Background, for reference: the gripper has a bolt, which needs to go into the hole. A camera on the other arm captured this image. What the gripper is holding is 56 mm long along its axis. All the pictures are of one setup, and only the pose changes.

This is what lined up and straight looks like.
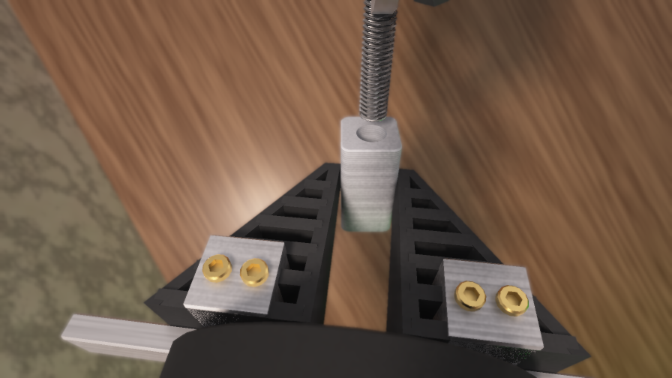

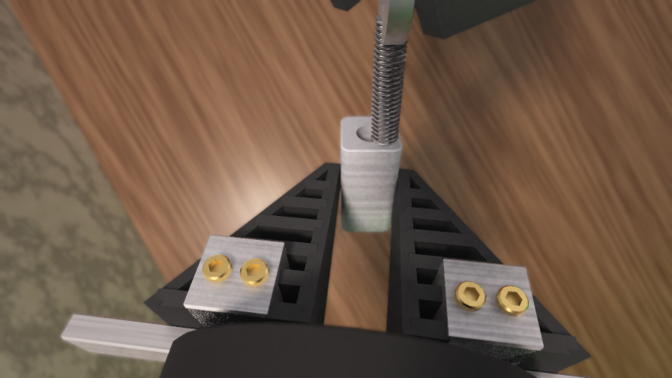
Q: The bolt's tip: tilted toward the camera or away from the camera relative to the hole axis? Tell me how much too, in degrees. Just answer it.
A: 2 degrees toward

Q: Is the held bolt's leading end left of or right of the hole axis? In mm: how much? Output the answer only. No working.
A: 3.7 mm right
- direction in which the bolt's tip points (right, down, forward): [0.03, 0.74, 0.67]

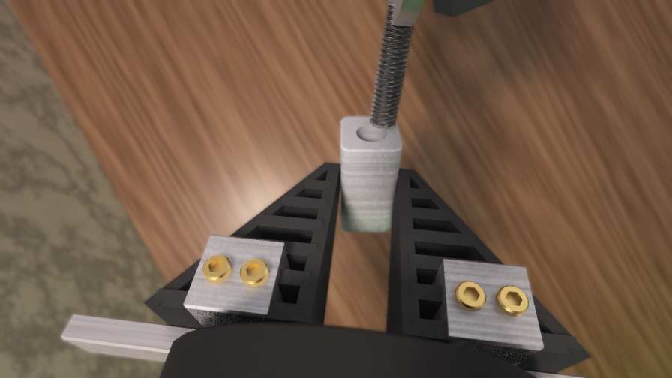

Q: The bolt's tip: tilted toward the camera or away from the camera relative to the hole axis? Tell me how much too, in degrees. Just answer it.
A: 9 degrees toward

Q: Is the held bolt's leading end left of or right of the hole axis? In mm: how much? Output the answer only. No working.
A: 2.9 mm right
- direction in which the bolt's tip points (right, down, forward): [-0.08, 0.81, 0.58]
